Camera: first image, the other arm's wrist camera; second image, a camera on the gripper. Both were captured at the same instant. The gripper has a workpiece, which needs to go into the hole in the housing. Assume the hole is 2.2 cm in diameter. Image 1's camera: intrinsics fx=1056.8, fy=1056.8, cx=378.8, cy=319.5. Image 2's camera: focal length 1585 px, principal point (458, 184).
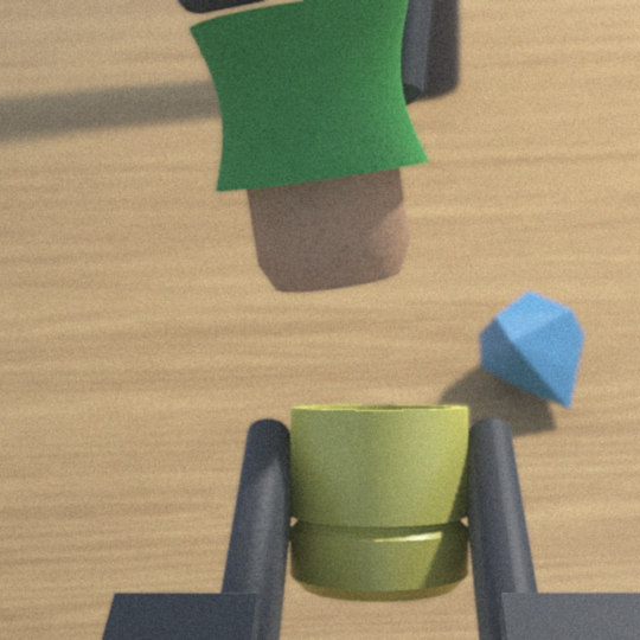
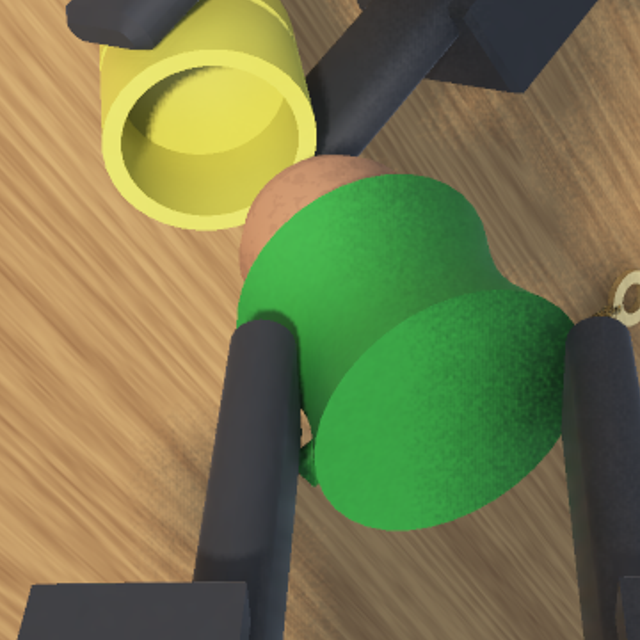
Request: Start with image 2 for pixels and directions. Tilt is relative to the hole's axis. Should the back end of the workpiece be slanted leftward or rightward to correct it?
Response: It should be slanted leftward.
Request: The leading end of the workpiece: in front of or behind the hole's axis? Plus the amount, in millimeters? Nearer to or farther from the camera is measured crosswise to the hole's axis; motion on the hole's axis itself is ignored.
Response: 2 mm behind
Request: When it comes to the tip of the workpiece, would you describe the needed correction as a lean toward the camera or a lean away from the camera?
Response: Away
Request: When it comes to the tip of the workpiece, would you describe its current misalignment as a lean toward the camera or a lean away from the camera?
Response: Toward
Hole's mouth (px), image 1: (379, 407)
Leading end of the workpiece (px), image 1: (338, 280)
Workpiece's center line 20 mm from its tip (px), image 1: (317, 138)
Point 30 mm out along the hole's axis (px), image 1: (379, 207)
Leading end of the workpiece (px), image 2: (315, 220)
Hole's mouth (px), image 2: (210, 143)
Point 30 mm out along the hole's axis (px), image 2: (230, 287)
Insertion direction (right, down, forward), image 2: [-0.20, -0.55, 0.81]
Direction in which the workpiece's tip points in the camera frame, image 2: [-0.44, -0.51, 0.73]
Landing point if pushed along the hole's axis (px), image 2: (297, 138)
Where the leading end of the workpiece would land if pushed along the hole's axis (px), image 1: (337, 409)
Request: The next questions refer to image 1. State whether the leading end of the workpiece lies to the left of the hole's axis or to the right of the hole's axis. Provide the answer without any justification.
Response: Left
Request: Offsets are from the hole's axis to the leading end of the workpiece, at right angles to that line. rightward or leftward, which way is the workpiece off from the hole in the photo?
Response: leftward
